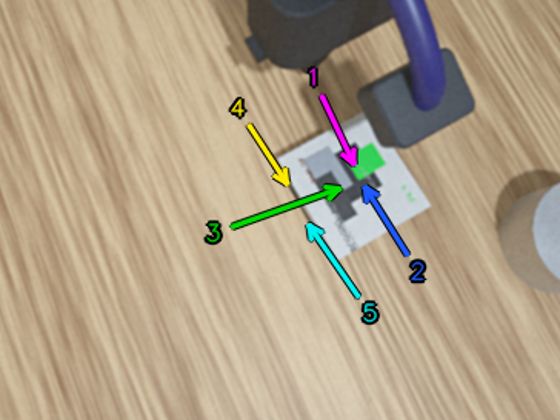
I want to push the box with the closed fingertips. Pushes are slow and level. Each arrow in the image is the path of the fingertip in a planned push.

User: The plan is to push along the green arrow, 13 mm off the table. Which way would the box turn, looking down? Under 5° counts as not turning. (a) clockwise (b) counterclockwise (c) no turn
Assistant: c
